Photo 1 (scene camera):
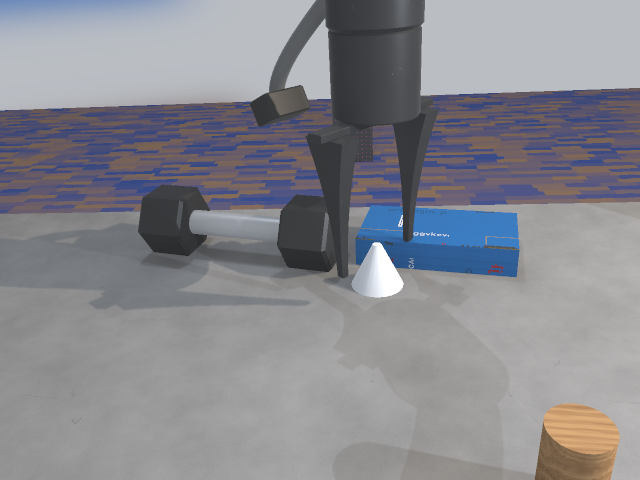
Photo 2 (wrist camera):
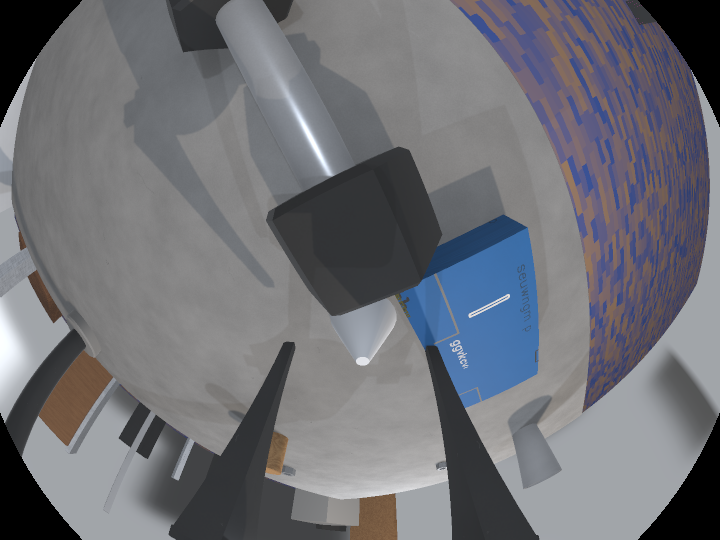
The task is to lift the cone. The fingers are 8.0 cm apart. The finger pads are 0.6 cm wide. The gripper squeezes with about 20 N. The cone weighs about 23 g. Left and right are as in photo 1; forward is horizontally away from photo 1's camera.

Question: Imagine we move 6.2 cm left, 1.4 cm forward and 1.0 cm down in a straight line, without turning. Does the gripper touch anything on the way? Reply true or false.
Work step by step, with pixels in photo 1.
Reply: Path of the gripper's tip: [377, 257] to [306, 263]
Height above the table: 2.7 cm to 1.7 cm
After 0.3 cm, a finger hits the box at [403, 238].
Answer: true
